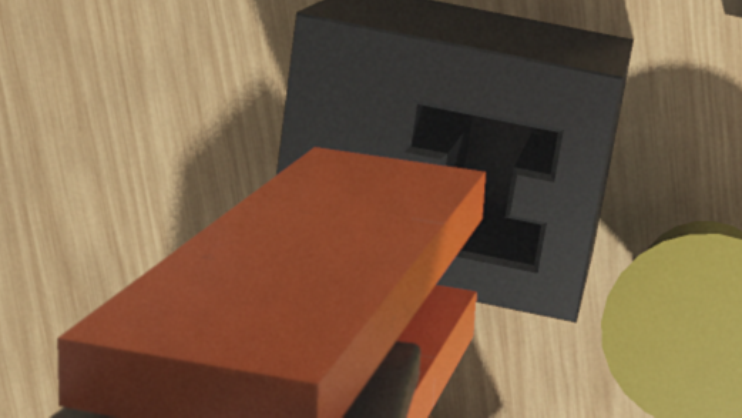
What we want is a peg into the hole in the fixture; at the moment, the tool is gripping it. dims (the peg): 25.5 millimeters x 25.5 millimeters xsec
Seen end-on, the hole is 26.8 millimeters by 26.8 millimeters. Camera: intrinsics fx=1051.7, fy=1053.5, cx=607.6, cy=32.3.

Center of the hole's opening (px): (475, 187)
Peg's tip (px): (394, 242)
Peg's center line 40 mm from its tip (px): (267, 388)
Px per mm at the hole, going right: 5.3
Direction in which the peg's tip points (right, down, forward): [0.15, -0.21, 0.97]
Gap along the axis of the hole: 43 mm
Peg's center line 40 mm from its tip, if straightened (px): (292, 384)
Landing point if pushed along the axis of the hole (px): (459, 152)
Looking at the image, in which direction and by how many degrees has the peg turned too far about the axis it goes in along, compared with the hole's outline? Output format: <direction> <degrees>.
counterclockwise 4.8
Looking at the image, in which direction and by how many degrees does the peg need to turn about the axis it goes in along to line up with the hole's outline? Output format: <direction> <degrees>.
clockwise 4.8
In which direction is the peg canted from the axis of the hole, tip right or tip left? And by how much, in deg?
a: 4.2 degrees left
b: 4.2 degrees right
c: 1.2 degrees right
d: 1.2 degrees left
b
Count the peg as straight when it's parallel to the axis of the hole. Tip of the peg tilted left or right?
Right
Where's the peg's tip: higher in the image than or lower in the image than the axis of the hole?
Higher
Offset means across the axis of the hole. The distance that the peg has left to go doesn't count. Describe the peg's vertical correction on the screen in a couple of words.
Move it down
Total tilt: 4.3 degrees
